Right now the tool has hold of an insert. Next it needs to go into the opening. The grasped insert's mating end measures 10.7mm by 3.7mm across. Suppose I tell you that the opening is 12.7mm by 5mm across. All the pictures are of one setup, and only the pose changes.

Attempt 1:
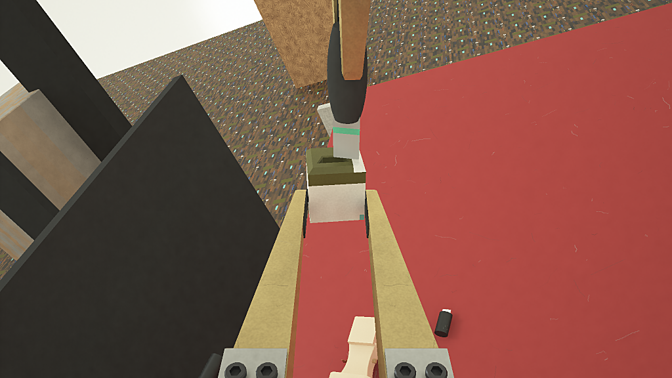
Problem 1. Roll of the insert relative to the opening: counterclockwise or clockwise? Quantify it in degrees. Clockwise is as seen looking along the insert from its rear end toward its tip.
Clockwise, 17°

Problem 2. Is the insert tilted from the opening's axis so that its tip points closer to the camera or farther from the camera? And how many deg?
Farther, 5°

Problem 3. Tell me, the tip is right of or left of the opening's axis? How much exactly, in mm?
Right, 5.6 mm

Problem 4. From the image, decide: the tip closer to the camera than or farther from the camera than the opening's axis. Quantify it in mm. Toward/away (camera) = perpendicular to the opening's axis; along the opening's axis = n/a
Farther, 1.1 mm
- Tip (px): (346, 155)
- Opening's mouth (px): (333, 158)

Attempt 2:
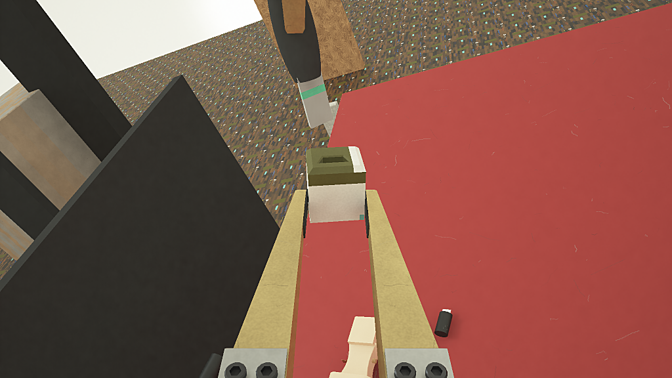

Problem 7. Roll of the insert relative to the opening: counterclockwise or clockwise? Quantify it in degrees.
Counterclockwise, 31°

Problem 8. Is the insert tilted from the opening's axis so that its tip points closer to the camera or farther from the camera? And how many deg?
Closer, 8°

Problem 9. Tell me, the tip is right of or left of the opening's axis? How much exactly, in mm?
Left, 5.3 mm

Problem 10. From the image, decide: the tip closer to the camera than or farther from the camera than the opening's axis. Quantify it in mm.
Closer, 1.8 mm
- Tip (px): (319, 123)
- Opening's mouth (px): (333, 158)

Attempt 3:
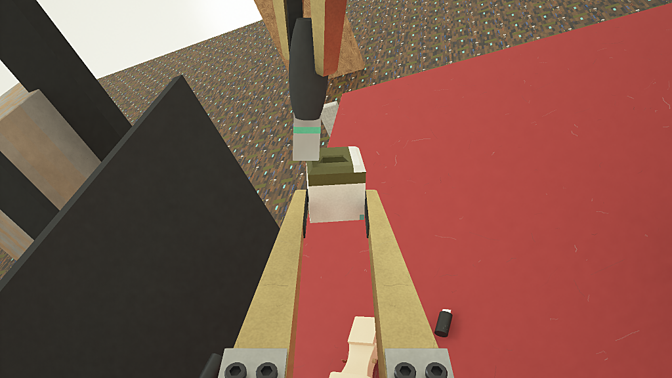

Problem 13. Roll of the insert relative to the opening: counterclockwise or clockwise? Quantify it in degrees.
Counterclockwise, 3°

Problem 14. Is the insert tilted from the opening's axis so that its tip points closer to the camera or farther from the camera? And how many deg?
Closer, 6°

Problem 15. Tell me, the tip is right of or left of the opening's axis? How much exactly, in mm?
Left, 11.6 mm

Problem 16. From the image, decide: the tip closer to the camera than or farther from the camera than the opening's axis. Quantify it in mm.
Closer, 1.7 mm
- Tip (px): (305, 158)
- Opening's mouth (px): (333, 158)
